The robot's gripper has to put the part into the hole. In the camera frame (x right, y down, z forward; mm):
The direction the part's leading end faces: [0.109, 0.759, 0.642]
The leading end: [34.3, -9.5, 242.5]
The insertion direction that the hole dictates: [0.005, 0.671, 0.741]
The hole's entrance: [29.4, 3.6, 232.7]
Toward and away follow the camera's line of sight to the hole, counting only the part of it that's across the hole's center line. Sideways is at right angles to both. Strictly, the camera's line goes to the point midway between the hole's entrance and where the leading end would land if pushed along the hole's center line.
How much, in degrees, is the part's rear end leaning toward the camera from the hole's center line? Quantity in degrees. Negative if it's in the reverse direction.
-6
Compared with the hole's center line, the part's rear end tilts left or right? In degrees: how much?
7 degrees left
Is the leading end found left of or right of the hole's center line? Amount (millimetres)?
1.8 mm right
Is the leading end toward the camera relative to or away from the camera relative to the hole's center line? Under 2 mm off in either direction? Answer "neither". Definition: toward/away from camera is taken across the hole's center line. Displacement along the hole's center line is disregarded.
Away
